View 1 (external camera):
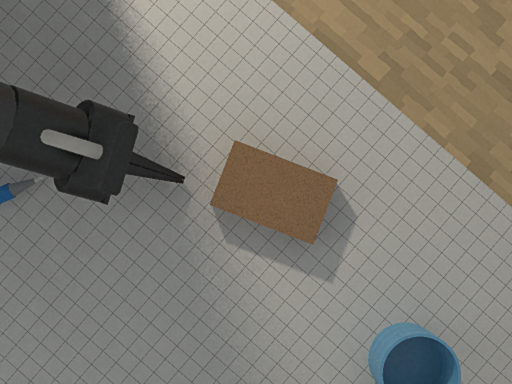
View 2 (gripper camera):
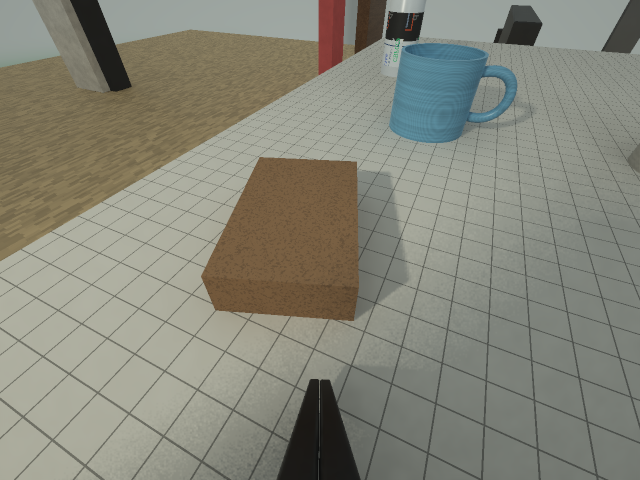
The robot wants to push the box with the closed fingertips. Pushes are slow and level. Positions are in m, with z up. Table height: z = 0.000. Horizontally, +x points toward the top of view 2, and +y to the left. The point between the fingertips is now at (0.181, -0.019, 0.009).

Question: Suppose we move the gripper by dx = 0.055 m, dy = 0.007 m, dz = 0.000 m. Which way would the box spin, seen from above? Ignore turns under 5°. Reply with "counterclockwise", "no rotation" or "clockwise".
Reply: no rotation

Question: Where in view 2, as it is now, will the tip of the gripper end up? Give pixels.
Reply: (307, 286)

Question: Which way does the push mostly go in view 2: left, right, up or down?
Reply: up

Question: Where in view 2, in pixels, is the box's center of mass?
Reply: (297, 223)

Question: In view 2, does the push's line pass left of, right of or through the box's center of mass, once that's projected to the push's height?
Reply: Through it

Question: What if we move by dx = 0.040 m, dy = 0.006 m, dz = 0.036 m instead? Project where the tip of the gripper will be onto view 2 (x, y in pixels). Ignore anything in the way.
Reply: (306, 262)
